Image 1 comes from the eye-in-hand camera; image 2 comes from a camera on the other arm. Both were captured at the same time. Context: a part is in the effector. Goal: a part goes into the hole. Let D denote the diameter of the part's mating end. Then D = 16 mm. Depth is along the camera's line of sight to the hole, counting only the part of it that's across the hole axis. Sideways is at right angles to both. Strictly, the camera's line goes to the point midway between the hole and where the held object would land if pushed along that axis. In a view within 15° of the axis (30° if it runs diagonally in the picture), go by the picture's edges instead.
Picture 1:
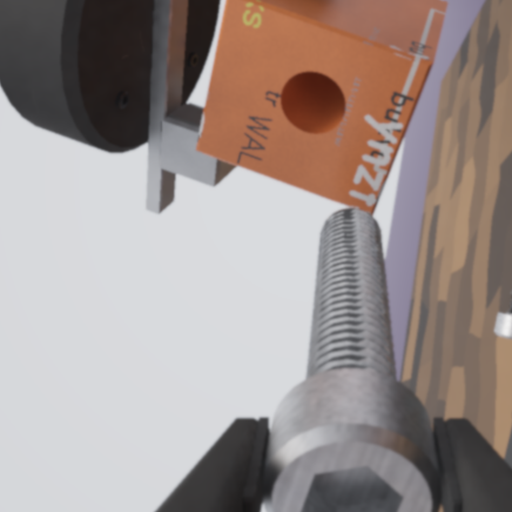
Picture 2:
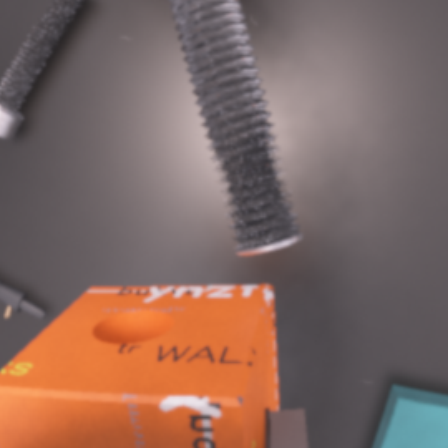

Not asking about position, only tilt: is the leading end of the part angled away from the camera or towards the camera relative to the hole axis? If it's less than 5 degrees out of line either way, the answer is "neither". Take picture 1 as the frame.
away

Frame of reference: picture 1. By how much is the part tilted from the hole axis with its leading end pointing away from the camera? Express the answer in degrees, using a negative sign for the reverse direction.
12.6
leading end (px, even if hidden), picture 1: (350, 234)
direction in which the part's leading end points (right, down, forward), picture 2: [0.25, 0.96, 0.15]
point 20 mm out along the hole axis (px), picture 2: (119, 230)
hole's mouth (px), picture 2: (132, 326)
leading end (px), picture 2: (269, 246)

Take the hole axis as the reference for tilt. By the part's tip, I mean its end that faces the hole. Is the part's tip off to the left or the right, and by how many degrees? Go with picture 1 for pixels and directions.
The left, 6.5°
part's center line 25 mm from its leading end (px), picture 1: (350, 282)
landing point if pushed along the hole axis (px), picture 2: (272, 289)

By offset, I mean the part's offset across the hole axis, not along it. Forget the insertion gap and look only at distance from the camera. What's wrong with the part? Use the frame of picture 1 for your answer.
Too far from the camera.

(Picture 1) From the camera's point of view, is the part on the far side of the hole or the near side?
The far side

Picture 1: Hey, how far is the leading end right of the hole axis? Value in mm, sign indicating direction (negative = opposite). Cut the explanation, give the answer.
22.2
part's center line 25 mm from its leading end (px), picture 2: (241, 136)
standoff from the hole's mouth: 10.2 mm
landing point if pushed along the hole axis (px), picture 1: (357, 213)
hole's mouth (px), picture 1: (312, 103)
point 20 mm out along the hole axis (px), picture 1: (292, 138)
